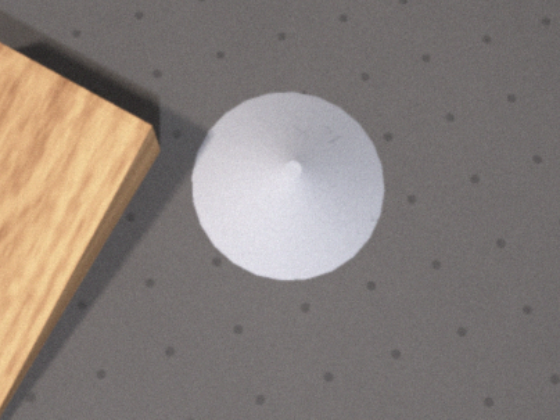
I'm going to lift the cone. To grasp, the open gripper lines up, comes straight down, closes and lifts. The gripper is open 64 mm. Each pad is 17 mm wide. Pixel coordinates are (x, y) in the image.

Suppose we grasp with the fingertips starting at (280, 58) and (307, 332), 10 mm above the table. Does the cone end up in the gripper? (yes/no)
no
